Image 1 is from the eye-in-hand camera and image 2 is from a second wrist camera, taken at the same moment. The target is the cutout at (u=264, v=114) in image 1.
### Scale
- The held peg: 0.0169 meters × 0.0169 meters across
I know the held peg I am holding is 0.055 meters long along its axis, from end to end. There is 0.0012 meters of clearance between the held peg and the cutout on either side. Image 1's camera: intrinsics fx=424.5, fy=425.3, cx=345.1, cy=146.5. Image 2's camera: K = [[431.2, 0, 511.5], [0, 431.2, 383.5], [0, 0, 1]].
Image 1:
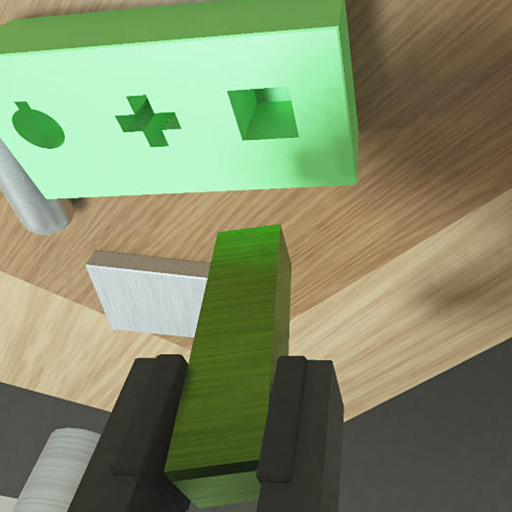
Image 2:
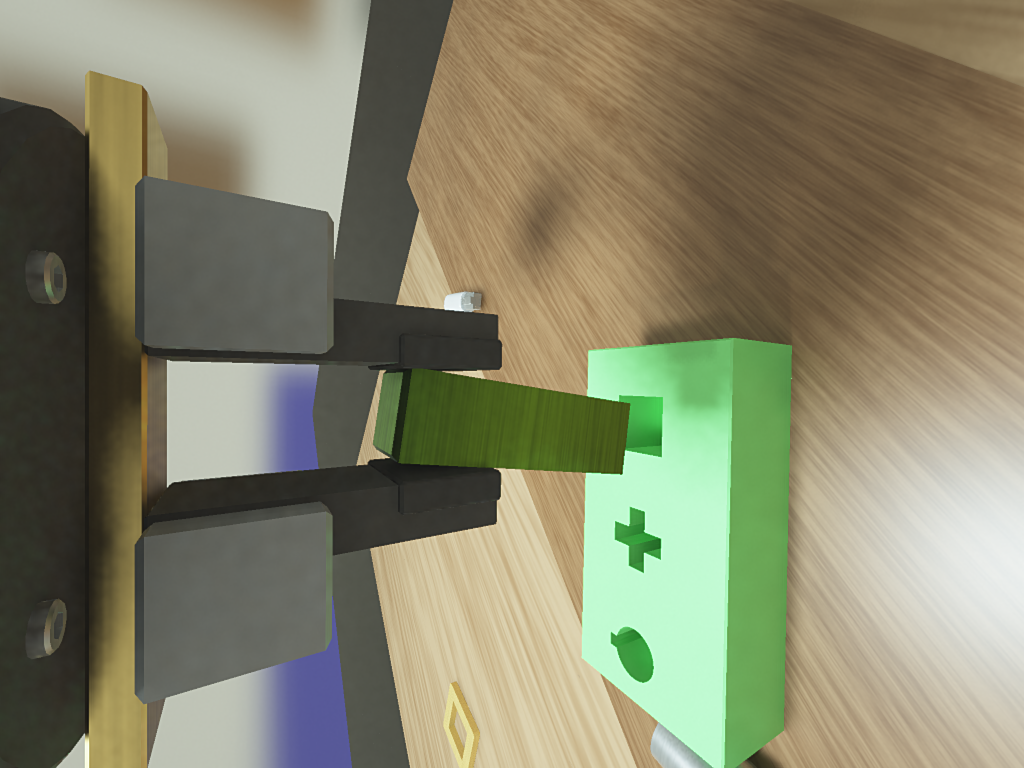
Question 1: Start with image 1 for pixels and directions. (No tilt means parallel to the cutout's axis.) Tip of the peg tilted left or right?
Left

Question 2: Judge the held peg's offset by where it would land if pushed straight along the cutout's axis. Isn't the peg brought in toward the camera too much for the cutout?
No

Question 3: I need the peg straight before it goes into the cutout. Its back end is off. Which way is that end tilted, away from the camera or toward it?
Toward the camera.

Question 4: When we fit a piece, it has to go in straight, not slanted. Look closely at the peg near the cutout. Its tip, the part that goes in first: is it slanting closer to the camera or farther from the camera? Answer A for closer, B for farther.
B

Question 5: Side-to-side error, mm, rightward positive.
8.8 mm

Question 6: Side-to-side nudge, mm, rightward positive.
-8.8 mm

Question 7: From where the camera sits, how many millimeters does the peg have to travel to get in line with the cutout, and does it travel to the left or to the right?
8.8 mm, to the left
